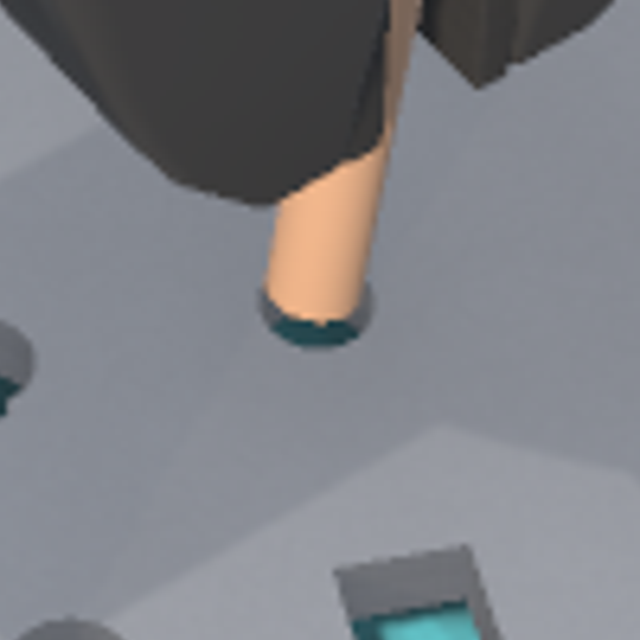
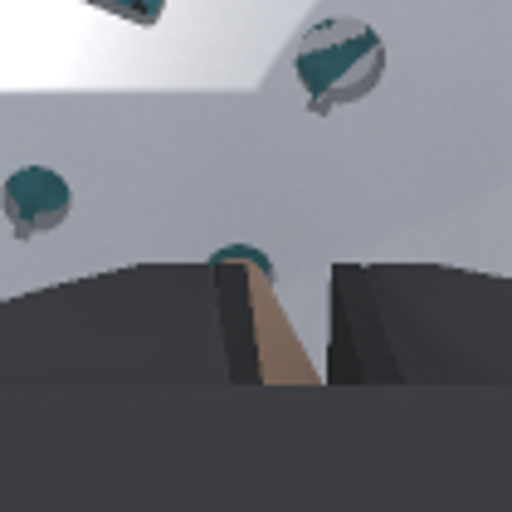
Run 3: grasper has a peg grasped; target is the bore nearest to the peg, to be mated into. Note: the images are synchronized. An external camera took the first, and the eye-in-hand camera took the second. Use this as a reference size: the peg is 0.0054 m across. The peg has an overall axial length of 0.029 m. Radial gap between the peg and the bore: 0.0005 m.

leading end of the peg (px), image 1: (314, 285)
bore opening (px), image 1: (316, 302)
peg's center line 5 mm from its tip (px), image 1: (326, 221)
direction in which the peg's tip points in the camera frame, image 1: [-0.08, 0.79, 0.61]
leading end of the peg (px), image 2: (235, 287)
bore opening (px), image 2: (238, 278)
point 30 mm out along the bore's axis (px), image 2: (258, 445)
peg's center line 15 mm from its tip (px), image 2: (270, 360)
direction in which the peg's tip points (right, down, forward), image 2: [-0.13, -0.32, 0.94]
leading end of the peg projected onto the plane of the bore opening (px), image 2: (234, 279)
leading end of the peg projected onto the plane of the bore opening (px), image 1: (313, 305)

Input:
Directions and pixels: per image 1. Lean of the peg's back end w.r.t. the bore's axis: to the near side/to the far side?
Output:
far side
